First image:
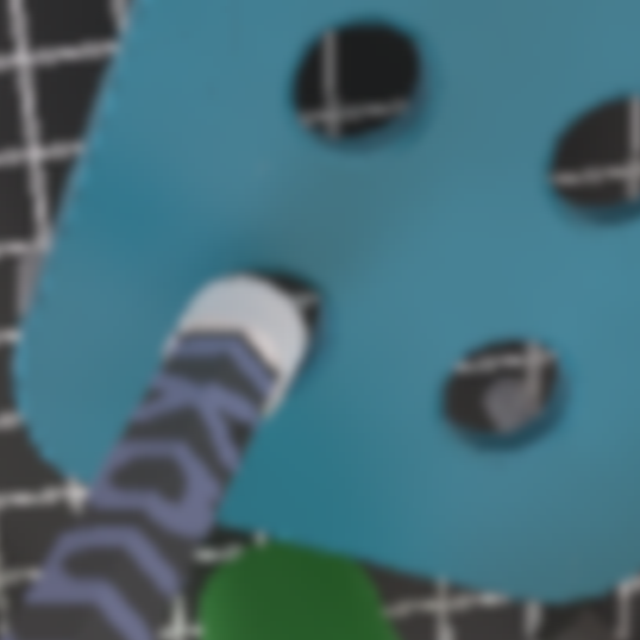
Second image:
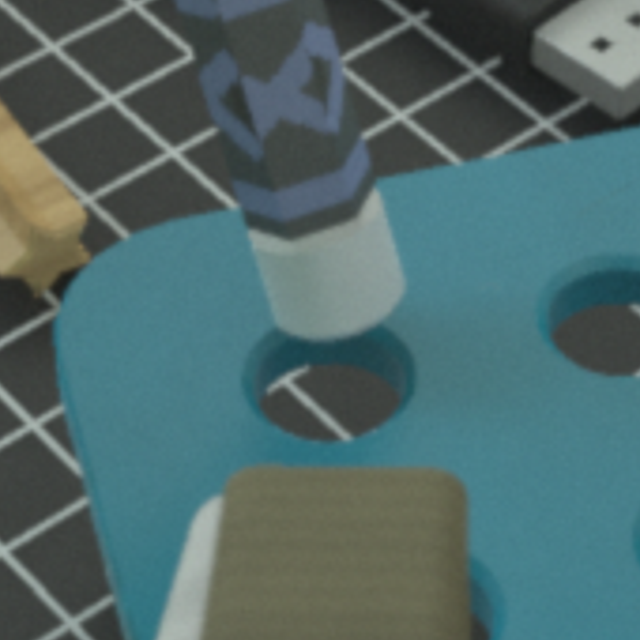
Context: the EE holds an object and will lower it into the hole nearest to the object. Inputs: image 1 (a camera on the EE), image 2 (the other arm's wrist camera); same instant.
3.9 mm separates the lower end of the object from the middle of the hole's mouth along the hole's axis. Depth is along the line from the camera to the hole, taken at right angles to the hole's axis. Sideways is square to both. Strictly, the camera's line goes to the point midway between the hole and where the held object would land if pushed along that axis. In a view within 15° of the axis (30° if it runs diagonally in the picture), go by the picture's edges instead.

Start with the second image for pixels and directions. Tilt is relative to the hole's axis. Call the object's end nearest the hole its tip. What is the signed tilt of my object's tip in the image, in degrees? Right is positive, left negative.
13°
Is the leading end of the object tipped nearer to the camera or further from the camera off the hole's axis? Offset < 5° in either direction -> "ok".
Nearer
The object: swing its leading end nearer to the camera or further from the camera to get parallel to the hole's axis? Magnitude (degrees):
17° further
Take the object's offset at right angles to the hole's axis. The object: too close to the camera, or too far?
Too far
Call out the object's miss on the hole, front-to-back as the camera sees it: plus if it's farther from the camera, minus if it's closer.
+3.1 mm
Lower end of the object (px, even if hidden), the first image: [247, 327]
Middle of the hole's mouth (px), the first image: [263, 335]
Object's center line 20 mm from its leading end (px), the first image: [186, 441]
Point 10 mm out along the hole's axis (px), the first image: [279, 385]
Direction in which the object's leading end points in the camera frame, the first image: [0.38, -0.49, 0.79]
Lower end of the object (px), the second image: [343, 310]
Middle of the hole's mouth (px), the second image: [329, 376]
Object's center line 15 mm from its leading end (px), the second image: [291, 140]
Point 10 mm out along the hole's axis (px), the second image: [326, 284]
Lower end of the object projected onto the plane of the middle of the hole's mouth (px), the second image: [344, 345]
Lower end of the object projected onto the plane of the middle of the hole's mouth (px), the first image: [241, 308]
